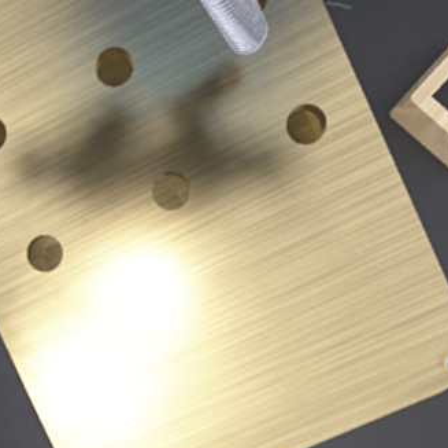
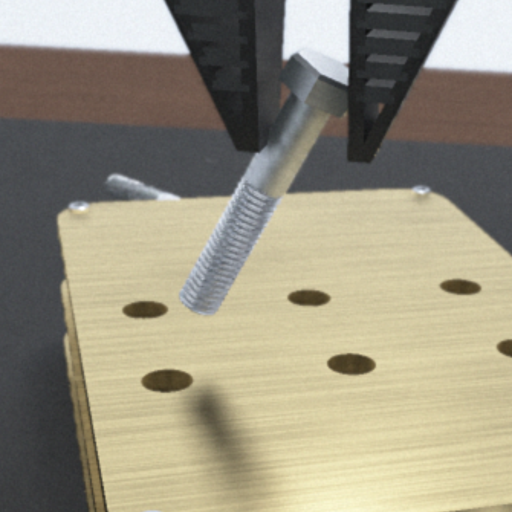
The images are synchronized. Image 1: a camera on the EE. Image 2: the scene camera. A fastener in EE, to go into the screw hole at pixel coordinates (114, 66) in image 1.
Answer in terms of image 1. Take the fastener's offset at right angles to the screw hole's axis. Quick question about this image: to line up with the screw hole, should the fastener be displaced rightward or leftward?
It should be displaced leftward.

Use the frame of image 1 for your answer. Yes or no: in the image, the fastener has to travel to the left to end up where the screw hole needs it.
Yes

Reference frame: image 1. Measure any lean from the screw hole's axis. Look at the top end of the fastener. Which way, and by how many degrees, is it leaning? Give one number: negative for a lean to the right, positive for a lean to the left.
+27.1°

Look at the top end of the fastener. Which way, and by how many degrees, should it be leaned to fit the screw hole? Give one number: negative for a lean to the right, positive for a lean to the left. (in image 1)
-27.1°

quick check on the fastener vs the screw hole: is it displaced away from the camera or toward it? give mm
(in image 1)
away from the camera, 4.9 mm

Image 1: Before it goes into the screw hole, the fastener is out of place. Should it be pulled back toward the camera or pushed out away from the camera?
Pulled back
